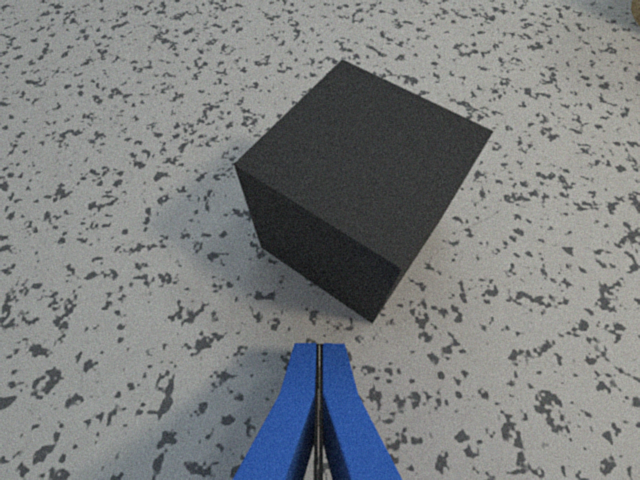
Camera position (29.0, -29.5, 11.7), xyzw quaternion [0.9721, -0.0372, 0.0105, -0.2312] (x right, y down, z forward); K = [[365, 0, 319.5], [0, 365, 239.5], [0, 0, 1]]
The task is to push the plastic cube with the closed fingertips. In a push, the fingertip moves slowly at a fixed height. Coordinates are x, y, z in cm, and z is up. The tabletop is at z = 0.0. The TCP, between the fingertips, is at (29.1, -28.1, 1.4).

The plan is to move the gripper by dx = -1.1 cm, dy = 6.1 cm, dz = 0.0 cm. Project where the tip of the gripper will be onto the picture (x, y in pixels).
(274, 182)

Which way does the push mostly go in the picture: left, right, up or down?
up

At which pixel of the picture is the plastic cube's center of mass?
(358, 198)

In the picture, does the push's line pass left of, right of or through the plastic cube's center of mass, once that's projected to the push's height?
Left of it

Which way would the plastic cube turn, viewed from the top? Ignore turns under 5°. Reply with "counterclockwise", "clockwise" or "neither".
clockwise
